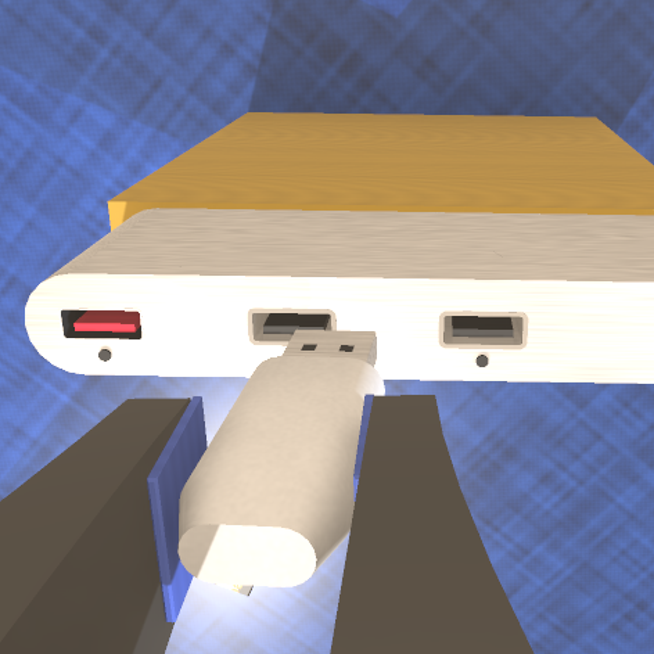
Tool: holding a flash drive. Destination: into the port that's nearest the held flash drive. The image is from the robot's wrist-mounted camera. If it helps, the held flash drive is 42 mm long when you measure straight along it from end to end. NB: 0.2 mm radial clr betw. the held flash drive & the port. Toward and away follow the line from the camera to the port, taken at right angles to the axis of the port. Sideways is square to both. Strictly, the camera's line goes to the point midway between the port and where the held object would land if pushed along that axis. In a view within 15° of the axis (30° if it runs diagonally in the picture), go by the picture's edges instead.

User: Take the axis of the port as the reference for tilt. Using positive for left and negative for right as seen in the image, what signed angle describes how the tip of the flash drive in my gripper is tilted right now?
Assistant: -3.1°
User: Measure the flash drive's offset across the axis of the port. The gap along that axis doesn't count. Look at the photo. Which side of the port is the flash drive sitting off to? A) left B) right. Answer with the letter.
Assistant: B
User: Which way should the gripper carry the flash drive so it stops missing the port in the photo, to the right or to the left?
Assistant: It should carry it to the left.
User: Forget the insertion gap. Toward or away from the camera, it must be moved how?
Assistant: Away from the camera
